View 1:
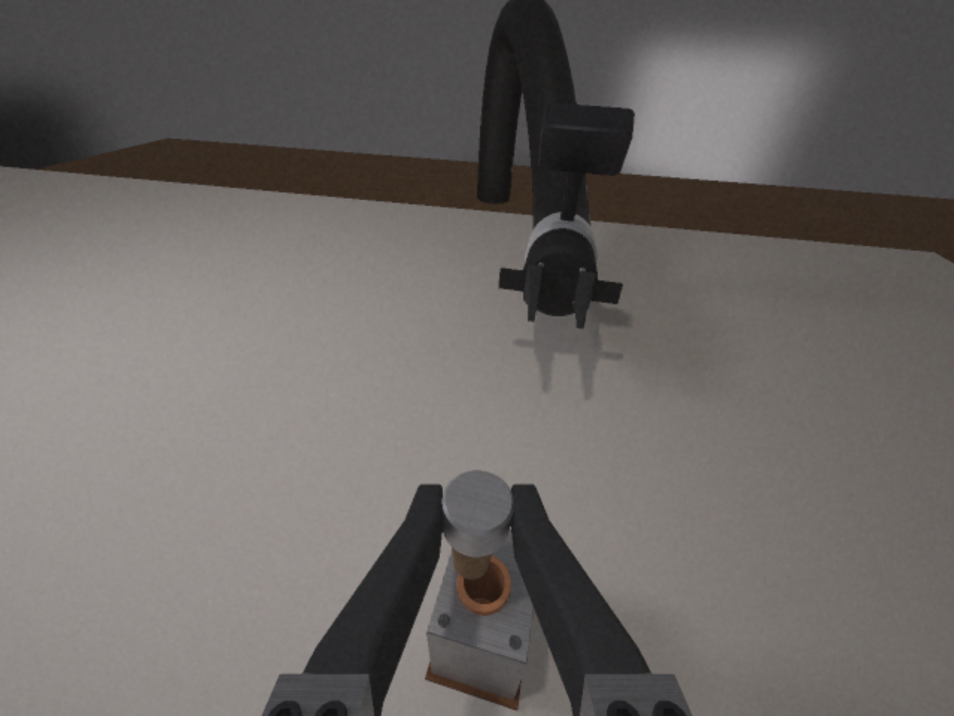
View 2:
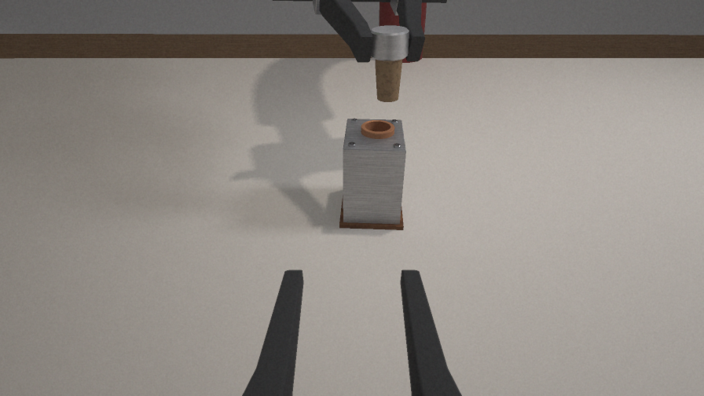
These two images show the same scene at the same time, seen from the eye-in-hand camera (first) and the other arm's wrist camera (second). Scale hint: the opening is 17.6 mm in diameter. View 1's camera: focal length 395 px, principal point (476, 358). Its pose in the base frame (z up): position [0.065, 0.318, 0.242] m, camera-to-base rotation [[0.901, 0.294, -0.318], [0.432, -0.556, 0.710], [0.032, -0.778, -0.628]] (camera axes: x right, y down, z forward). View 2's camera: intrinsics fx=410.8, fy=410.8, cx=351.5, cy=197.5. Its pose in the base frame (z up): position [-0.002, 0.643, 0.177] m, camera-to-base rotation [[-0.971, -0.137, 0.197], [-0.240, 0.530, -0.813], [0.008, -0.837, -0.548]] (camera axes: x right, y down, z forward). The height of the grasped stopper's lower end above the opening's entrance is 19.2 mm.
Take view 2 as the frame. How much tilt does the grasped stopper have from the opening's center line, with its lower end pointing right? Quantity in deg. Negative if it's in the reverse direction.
2
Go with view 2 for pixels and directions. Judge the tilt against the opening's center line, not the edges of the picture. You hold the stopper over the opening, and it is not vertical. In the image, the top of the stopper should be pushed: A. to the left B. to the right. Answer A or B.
B
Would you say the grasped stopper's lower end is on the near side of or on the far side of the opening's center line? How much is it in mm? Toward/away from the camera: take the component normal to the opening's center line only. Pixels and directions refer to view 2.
1.9 mm to the far side
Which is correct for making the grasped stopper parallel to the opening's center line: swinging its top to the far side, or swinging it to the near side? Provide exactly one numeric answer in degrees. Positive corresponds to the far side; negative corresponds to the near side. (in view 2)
1
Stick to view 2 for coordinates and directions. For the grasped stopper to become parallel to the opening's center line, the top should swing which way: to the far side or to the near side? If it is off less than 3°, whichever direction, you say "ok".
ok
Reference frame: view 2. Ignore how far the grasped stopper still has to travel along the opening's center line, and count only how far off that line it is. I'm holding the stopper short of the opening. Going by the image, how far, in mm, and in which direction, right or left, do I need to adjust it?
5.6 mm, left
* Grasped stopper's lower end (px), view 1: (471, 560)
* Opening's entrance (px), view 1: (484, 581)
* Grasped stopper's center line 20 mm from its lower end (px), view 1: (474, 534)
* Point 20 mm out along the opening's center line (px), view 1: (486, 559)
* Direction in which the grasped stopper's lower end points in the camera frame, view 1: [-0.07, 0.78, 0.62]
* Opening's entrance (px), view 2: (377, 126)
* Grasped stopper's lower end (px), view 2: (387, 98)
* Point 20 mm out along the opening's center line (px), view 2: (379, 97)
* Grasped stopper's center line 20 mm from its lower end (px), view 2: (388, 67)
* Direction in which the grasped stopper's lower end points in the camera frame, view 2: [0.02, 0.83, 0.56]
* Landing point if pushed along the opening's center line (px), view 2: (386, 125)
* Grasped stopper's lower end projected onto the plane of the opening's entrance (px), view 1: (470, 581)
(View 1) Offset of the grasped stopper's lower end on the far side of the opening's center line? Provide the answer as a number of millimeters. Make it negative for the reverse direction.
-0.7
